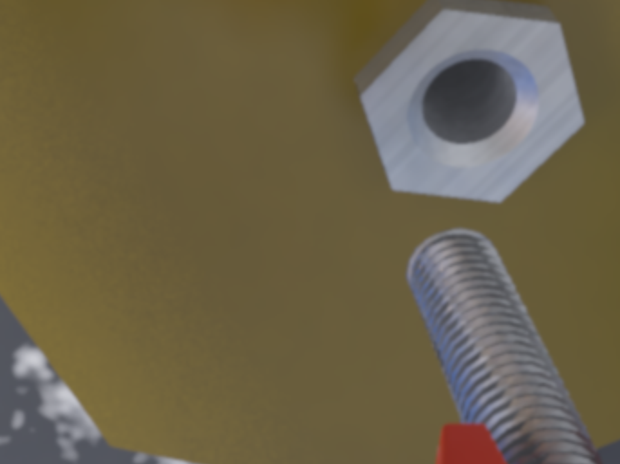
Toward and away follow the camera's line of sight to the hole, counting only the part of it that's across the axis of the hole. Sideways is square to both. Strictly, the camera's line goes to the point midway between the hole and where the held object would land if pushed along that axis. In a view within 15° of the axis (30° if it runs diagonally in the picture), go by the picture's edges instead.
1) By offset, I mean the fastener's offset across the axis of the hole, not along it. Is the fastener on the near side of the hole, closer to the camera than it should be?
No
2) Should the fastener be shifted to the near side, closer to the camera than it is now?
Yes
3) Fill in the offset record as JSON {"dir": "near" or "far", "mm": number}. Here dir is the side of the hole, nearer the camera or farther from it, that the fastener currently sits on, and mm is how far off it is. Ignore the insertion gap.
{"dir": "far", "mm": 6.1}
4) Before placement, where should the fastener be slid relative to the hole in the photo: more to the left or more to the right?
It should be slid more to the right.
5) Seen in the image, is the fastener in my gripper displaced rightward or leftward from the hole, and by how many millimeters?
Leftward, 8.8 mm
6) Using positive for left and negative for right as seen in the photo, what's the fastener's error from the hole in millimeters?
+8.8 mm
